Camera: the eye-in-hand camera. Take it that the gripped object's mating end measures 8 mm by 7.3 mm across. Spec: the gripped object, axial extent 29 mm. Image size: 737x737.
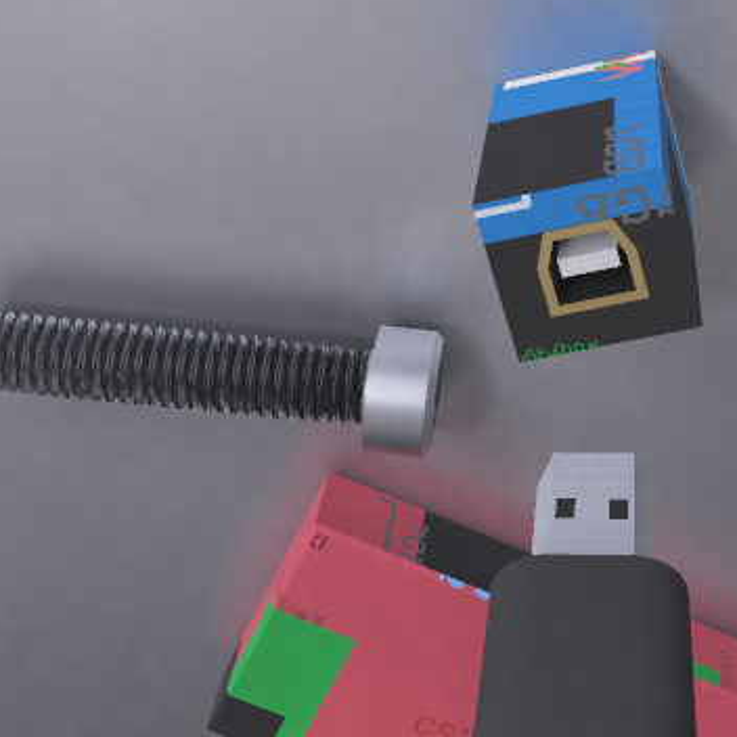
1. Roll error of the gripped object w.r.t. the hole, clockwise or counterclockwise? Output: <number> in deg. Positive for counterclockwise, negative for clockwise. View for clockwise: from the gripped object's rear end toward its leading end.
-13
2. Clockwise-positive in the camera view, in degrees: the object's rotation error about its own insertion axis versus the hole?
13°
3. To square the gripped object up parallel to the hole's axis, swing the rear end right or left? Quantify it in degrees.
0 degrees
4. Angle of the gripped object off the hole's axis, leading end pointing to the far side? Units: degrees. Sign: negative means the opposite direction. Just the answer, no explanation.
-1
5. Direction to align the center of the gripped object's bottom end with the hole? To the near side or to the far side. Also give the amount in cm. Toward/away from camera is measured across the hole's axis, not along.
far side, 1.1 cm
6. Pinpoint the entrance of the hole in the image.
(588, 266)
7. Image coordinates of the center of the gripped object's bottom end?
(594, 493)
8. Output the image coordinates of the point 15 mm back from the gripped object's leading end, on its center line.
(588, 666)
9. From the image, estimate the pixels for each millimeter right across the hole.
9.5
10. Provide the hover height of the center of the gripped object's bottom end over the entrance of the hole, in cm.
4.8 cm
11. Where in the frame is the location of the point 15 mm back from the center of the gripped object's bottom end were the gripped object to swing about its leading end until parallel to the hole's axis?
(590, 662)
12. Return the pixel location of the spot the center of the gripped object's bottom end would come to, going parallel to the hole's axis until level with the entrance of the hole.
(600, 174)
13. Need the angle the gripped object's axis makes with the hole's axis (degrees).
1 degree
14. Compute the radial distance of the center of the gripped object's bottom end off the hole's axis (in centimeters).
1.1 cm
